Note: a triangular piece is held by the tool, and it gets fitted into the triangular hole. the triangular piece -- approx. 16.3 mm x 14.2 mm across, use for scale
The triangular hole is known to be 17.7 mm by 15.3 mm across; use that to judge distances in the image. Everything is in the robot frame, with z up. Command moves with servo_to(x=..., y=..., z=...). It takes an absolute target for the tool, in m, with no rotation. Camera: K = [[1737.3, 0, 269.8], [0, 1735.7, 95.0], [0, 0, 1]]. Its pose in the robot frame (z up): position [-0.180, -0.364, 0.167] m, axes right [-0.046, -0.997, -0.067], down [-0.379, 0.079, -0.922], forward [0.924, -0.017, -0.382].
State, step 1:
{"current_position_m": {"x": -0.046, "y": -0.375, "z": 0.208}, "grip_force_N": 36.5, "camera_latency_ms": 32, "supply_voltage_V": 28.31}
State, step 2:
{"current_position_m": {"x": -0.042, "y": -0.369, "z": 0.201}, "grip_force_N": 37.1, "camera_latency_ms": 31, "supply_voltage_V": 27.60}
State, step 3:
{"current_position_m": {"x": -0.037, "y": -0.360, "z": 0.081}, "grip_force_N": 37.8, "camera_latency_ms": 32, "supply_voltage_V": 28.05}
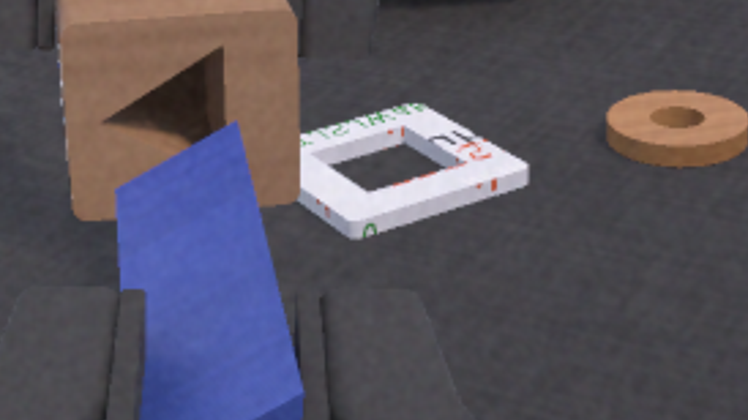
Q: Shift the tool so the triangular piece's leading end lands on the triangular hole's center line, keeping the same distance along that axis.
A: servo_to(x=-0.037, y=-0.360, z=0.085)
